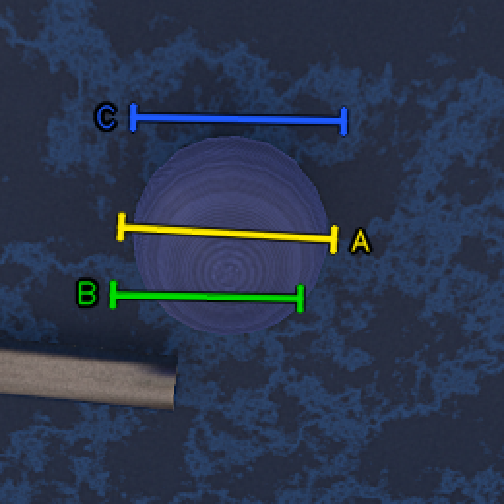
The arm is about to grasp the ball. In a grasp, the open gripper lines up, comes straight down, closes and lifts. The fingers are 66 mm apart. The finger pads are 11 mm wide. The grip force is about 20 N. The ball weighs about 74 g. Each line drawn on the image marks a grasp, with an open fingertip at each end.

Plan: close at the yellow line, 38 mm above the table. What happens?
It's held firmly, and lifts cleanly.
